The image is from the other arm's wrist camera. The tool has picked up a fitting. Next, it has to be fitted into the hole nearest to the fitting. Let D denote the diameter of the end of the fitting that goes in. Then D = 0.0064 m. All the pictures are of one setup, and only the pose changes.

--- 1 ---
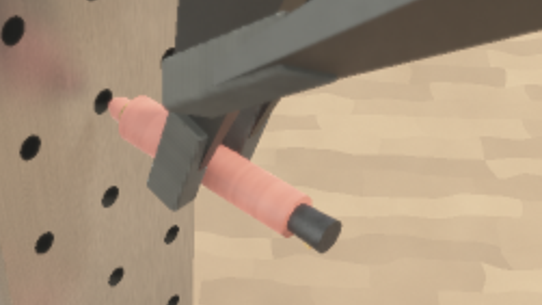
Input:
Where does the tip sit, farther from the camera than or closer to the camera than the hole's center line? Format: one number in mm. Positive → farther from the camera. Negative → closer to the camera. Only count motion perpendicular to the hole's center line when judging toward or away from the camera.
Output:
-3.3
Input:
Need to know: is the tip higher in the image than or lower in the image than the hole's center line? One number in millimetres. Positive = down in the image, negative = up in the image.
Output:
-0.6
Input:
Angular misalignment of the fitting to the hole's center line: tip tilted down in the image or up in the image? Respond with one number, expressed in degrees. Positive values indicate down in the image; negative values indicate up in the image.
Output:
-2.4
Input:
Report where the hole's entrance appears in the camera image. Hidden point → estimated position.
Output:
x=103, y=101

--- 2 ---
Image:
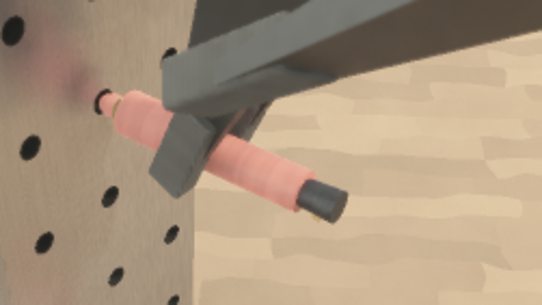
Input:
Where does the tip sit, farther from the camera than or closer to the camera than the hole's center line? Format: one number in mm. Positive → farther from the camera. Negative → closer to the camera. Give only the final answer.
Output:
-0.1
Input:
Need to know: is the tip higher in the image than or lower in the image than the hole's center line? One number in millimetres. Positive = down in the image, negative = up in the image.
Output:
-0.1
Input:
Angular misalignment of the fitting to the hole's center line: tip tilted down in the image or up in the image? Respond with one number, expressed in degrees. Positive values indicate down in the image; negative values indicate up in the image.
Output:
3.5
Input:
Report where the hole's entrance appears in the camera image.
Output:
x=103, y=101

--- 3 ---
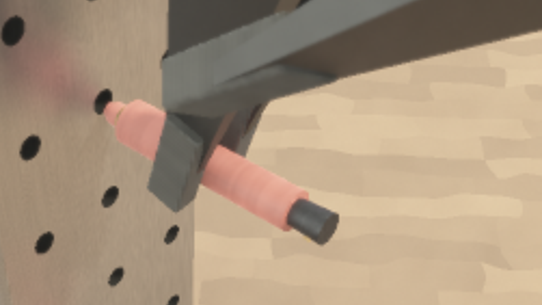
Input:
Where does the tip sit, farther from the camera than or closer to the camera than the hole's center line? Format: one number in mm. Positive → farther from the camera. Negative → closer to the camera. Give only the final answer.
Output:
1.6
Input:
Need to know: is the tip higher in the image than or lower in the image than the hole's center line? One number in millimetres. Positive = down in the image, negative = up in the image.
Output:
1.1
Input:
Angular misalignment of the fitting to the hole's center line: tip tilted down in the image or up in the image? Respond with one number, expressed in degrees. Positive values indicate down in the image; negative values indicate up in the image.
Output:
0.0
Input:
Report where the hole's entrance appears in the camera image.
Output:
x=103, y=101

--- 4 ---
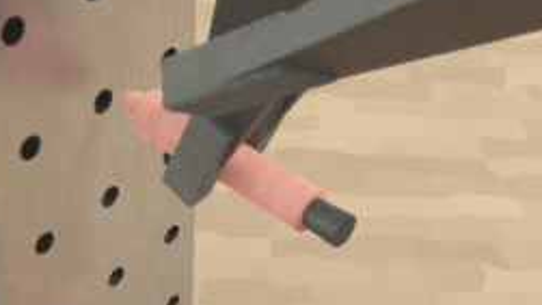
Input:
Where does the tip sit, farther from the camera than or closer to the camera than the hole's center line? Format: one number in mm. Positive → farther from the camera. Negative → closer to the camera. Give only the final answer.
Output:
-2.4
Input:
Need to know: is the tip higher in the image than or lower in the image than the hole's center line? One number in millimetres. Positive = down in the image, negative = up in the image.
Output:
-3.6
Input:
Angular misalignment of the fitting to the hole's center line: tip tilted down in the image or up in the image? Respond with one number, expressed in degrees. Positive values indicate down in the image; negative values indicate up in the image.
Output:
-2.7
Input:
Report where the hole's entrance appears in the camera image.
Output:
x=103, y=101

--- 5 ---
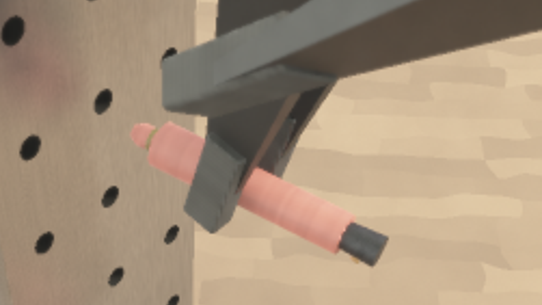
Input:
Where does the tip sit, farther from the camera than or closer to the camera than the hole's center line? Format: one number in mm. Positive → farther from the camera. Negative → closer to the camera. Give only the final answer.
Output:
2.6
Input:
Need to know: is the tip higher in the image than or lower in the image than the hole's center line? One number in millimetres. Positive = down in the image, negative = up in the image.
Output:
2.8
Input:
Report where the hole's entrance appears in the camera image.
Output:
x=103, y=101
